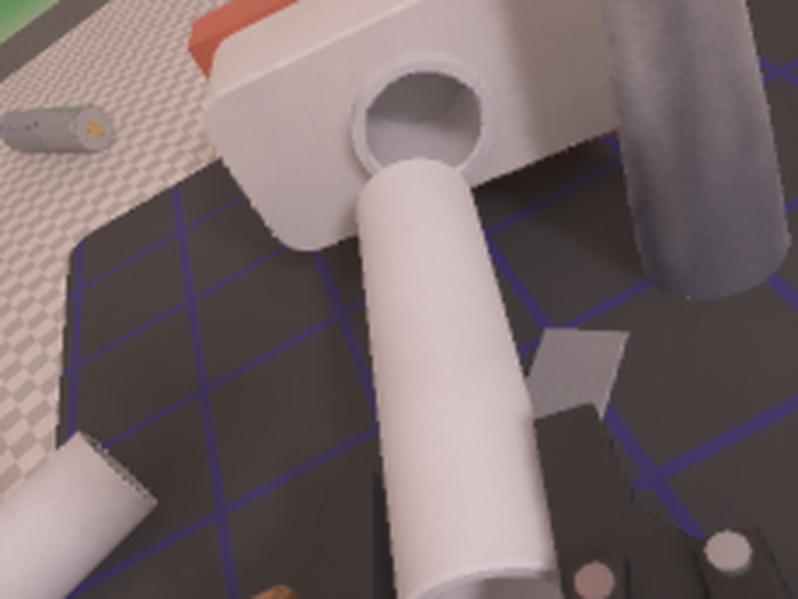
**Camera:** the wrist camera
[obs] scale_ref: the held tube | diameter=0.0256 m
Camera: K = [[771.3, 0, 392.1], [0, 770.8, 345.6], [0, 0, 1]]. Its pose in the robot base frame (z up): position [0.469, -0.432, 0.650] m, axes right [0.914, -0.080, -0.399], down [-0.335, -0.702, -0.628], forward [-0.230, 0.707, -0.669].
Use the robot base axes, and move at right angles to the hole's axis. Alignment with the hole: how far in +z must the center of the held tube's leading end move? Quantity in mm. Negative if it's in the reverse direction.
10.4
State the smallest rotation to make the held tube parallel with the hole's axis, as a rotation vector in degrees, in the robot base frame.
[-2, 0, 0]
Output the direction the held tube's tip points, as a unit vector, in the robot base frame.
[0.00, 1.00, 0.03]
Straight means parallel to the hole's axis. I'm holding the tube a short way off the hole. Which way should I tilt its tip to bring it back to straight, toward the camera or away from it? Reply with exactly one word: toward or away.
away
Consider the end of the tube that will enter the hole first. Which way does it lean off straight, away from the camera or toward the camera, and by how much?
Toward the camera, 1.8°
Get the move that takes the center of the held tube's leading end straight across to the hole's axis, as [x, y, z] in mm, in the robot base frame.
[7.7, 0.0, 10.4]
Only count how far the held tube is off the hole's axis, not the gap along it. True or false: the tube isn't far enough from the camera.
False
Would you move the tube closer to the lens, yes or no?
Yes
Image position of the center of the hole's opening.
(424, 130)
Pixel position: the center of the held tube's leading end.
(414, 209)
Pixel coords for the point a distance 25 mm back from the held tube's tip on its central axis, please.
(429, 284)
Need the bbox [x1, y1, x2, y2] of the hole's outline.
[365, 74, 482, 181]
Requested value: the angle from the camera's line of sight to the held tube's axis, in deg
37.0
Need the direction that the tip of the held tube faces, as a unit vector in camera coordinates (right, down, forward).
[-0.09, -0.72, 0.69]
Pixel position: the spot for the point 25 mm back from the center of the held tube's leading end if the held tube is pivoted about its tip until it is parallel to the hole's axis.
(427, 281)
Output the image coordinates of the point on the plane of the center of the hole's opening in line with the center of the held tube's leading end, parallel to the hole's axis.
(410, 180)
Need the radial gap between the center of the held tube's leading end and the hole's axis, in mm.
12.9
